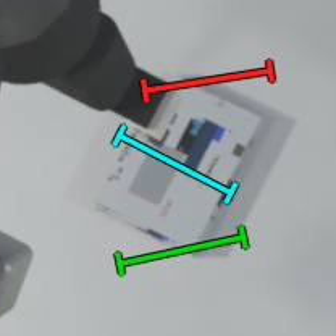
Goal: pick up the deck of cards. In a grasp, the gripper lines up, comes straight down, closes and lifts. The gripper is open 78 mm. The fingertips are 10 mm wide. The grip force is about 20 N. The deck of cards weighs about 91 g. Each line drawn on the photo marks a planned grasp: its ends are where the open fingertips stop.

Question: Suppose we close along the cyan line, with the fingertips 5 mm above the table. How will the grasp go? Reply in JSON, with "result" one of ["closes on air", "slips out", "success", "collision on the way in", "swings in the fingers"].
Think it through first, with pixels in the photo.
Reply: Open fingertips: (119, 135) and (230, 193)
Way in: clear.
The fingers overlap it by 14 mm from their tips.
Width at the pads: 65 mm
Once gripped, the pads press on it head-on.
Weight: about 91 g
Center of mass: (179, 164), 1 mm horizontally from the middle of where it's gripped
The pads can hold that.
Answer: {"result": "success"}
